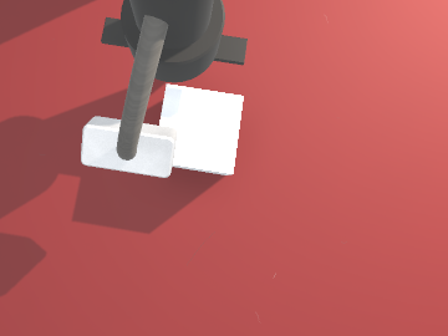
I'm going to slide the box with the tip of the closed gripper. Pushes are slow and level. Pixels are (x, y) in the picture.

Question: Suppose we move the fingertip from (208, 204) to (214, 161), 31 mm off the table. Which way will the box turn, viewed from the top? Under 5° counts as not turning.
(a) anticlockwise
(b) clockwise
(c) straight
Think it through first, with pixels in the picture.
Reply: In the picture, it goes mostly up.
The center of mass is at (197, 131).
The push's line passes right of the center of mass.
Pushing up, right of the center of mass, turns it counterclockwise.
Answer: a
